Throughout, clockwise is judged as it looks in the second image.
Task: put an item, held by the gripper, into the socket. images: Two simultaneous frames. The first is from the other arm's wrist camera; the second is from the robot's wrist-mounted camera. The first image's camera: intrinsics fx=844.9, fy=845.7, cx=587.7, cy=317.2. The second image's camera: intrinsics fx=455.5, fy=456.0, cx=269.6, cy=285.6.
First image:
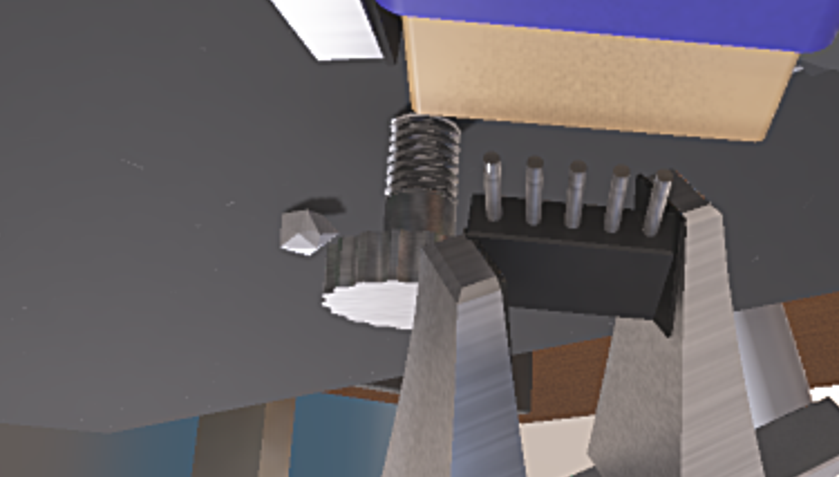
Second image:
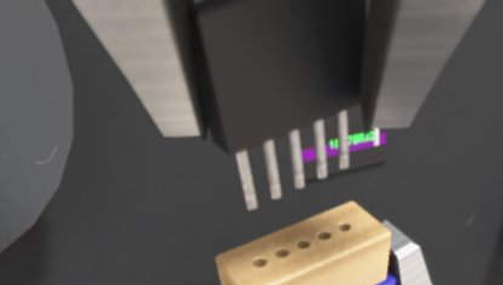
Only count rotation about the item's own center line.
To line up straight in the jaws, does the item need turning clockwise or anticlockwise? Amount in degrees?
Clockwise, 30 degrees
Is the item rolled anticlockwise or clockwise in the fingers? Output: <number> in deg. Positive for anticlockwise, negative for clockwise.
30
